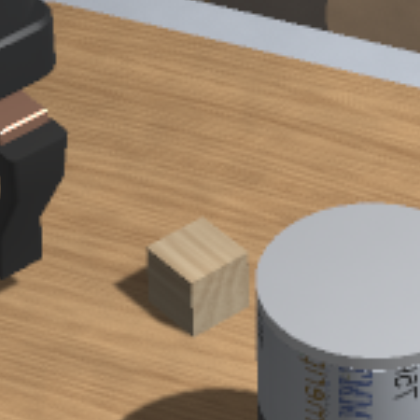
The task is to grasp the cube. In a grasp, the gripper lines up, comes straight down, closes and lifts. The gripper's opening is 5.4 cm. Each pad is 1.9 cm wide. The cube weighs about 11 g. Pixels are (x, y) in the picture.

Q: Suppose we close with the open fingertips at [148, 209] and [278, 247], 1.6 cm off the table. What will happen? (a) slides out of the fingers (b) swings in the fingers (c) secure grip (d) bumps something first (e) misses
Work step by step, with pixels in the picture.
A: Way in: clear.
The fingers overlap it by 1.1 cm from their tips.
They meet a corner or a slope.
That's too steep for friction to hold.
Answer: a
